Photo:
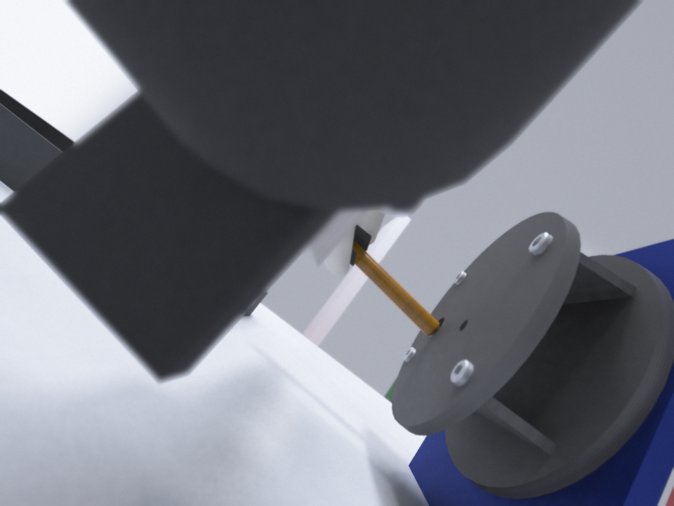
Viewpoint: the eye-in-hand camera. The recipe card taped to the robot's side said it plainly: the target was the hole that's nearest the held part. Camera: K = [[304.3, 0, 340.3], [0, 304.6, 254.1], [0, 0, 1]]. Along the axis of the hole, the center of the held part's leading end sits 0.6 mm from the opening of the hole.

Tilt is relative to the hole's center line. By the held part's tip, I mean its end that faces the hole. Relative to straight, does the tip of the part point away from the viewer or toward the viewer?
toward

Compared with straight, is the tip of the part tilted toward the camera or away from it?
The tip is tilted 3.3° toward the camera.

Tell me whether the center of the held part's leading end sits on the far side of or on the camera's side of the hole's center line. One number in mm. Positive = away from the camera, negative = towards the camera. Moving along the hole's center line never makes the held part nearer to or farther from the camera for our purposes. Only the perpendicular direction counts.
-3.7

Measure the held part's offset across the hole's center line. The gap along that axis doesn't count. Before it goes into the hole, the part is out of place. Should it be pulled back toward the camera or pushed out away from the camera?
Pushed out

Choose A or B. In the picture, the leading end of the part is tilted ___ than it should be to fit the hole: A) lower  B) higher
A
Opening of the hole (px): [436, 326]
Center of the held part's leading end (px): [434, 331]
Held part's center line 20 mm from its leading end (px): [399, 296]
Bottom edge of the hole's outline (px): [430, 335]
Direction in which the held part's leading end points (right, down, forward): [0.69, 0.69, -0.19]
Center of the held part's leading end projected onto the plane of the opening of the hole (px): [435, 331]
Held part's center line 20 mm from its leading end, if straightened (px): [395, 302]
